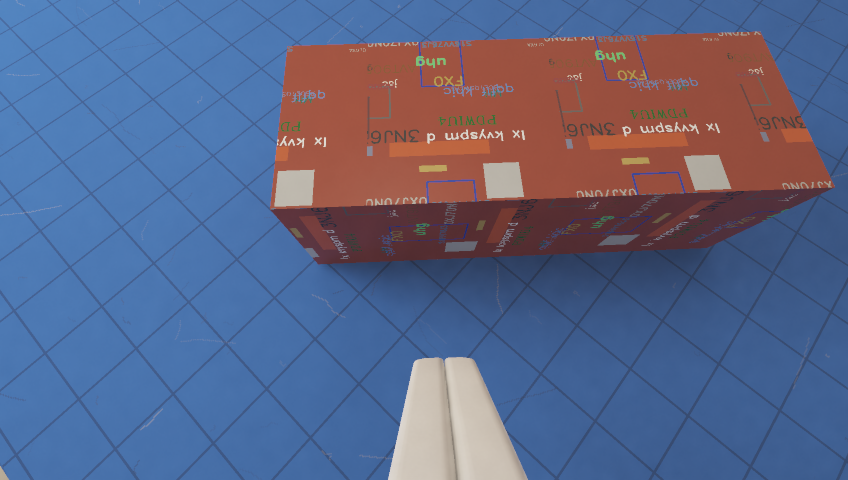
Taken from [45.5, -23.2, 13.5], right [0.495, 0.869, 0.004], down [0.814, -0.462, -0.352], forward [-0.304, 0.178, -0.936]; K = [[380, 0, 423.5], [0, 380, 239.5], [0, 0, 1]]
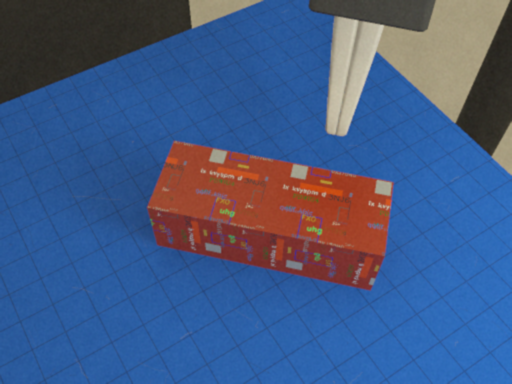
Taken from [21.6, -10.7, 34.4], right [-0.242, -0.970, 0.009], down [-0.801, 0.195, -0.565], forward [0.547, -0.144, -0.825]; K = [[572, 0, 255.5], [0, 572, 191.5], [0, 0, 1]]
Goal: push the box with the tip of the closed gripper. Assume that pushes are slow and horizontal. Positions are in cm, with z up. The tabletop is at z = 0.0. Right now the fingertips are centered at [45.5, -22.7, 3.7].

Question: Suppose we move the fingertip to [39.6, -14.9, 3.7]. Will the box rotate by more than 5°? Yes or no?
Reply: No
